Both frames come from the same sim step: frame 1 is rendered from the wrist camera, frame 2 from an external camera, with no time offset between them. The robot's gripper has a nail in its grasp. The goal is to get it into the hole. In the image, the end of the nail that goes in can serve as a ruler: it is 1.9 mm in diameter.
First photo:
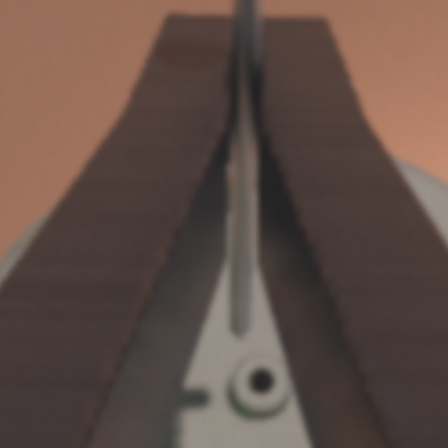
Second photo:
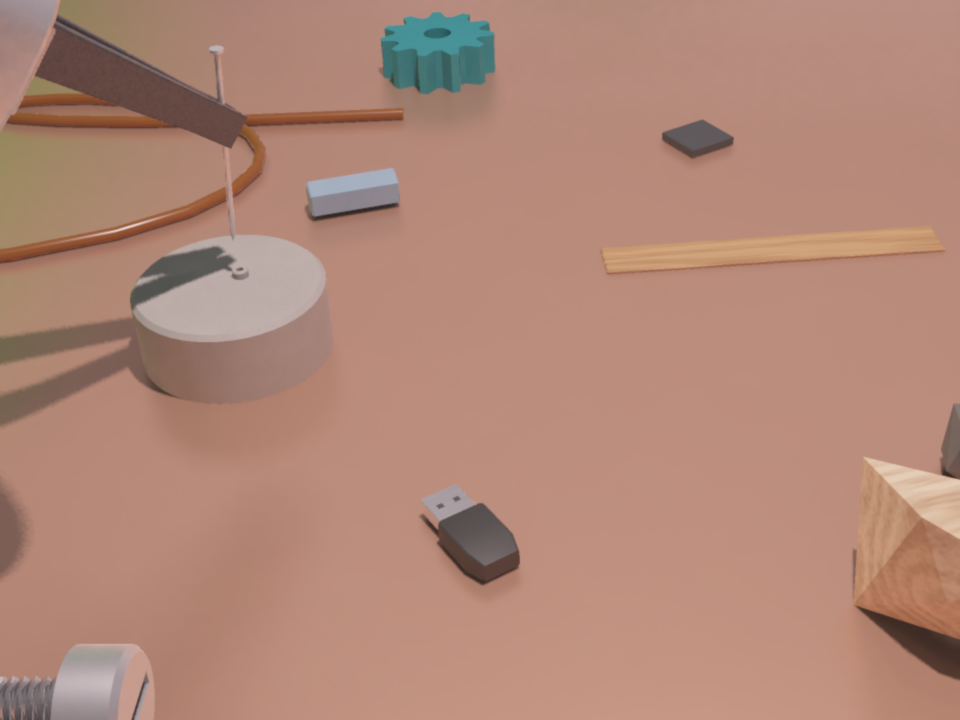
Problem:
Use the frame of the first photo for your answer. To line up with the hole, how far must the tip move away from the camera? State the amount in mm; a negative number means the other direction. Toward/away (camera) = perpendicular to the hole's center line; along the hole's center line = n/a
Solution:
-0.4
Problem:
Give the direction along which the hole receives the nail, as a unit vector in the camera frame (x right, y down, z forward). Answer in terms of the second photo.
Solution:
[0.04, 0.81, 0.59]
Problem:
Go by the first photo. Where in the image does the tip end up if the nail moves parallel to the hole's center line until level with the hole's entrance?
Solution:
(241, 376)
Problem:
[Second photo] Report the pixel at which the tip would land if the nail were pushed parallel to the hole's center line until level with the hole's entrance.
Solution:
(237, 266)
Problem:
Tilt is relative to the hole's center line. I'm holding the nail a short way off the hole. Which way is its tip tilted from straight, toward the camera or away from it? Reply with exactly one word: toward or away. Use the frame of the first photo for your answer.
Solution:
toward
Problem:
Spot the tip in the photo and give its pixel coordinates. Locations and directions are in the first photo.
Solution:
(239, 338)
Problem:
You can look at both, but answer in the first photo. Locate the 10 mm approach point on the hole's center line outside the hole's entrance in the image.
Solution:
(259, 342)
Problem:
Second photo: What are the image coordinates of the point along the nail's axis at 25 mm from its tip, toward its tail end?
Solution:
(227, 170)
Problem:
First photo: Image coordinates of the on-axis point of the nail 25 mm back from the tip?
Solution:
(242, 206)
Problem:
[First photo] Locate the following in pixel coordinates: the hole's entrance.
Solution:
(261, 380)
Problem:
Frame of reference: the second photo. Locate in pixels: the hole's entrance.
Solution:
(239, 269)
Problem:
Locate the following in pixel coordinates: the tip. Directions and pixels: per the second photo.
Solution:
(233, 240)
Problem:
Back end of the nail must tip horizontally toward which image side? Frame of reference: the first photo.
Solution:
Left
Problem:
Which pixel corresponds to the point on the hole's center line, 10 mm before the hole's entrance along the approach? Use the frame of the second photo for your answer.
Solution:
(235, 242)
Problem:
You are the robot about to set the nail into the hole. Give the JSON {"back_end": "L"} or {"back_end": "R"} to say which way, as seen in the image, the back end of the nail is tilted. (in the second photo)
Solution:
{"back_end": "R"}
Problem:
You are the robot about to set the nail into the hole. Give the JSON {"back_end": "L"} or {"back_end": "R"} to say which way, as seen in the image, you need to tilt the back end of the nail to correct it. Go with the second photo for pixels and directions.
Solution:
{"back_end": "L"}
